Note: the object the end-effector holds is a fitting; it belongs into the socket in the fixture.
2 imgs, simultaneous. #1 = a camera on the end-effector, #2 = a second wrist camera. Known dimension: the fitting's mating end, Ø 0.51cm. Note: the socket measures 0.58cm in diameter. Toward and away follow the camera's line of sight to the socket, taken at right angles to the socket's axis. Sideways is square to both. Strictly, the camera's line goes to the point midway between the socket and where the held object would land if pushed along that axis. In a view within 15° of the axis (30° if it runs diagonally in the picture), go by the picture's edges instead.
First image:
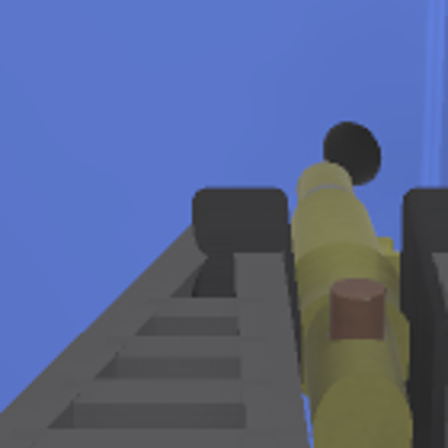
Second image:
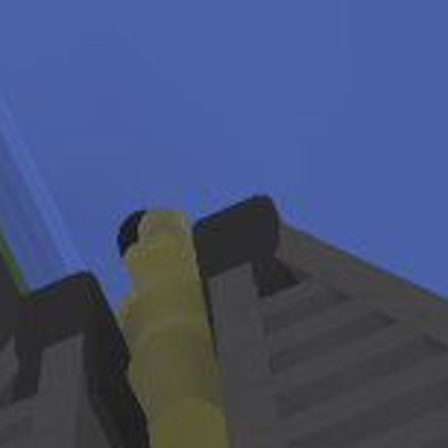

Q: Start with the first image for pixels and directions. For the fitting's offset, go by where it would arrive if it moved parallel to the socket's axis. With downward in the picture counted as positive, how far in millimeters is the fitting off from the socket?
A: +1 mm
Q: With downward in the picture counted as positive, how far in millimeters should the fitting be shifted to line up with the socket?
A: -1 mm
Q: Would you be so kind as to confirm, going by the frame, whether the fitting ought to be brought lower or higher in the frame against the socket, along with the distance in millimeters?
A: Higher, 1 mm
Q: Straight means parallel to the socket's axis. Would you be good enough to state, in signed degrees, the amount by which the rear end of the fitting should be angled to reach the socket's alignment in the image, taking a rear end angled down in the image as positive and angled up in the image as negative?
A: -17°
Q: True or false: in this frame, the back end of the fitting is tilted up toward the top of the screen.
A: False
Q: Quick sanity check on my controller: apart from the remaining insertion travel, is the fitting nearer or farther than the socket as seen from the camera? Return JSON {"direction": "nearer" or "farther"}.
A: {"direction": "farther"}
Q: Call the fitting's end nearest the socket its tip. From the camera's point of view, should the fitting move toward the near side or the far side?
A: Toward the near side.
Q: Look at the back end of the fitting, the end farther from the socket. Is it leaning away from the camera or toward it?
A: Toward it
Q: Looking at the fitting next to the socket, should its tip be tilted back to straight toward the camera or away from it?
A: Its tip should be tilted back toward the camera.
